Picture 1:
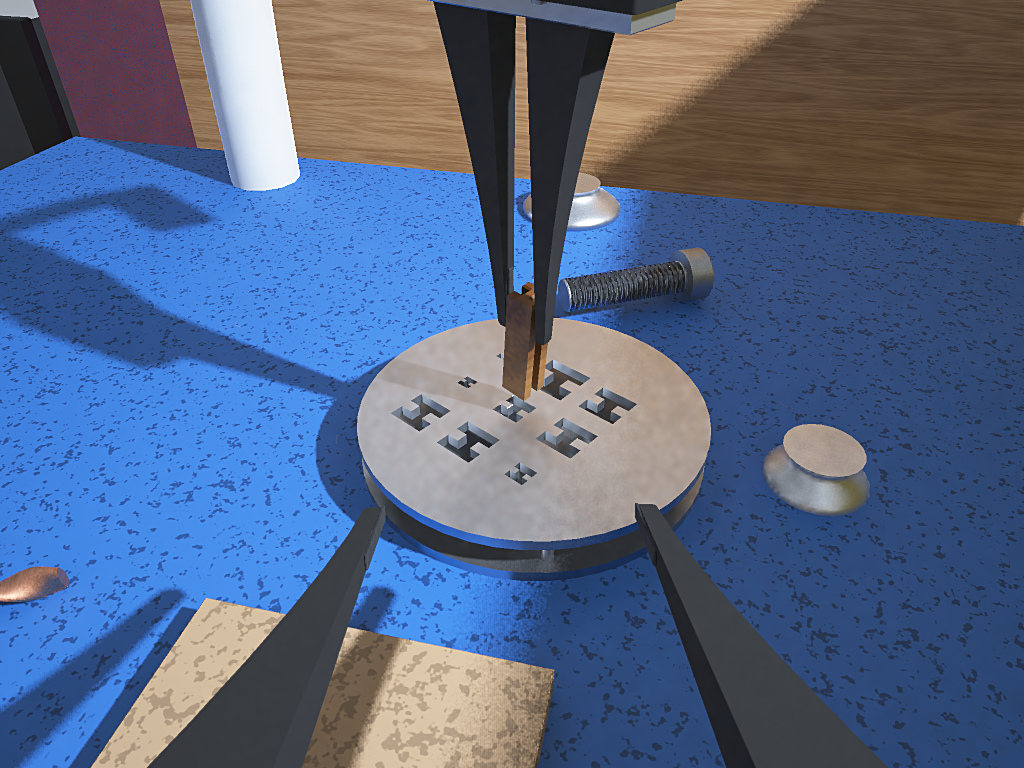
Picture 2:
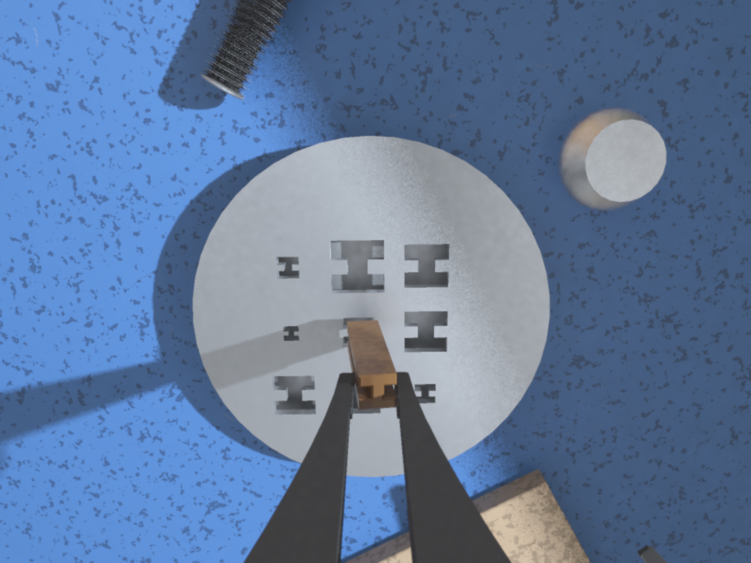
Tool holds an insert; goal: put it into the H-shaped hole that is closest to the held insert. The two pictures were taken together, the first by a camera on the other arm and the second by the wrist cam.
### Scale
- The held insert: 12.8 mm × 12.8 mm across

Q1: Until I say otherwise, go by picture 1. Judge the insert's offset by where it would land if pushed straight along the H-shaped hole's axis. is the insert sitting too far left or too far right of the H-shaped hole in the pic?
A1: too far right
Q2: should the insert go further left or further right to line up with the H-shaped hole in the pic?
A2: further left
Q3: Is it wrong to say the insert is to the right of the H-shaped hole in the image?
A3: No
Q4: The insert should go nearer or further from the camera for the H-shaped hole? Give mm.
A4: Nearer, 1.0 mm.
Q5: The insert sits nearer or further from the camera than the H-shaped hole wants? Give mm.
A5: Further, 1.0 mm.
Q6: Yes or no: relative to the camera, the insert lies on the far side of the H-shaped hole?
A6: Yes
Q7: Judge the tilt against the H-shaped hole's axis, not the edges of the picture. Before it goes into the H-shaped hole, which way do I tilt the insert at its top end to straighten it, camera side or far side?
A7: Far side
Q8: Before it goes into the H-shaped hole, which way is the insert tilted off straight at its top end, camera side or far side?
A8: Camera side
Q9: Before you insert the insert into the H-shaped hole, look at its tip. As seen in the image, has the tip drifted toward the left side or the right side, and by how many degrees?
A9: The left side, 3 degrees
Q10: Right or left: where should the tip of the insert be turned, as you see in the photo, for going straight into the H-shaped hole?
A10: right
